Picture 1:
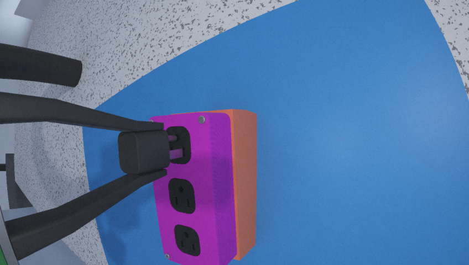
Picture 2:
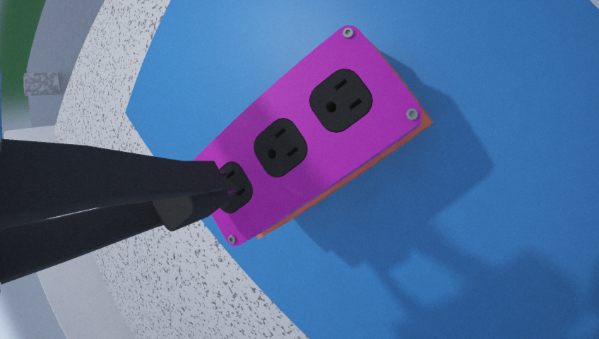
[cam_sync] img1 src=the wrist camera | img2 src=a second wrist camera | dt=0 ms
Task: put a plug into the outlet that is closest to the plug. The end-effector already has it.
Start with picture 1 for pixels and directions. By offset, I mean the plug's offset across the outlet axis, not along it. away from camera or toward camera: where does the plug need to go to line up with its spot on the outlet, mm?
away from camera, 1 mm
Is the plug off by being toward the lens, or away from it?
Toward the lens, 1 mm.
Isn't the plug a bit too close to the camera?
Yes
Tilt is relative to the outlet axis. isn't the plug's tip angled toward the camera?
yes
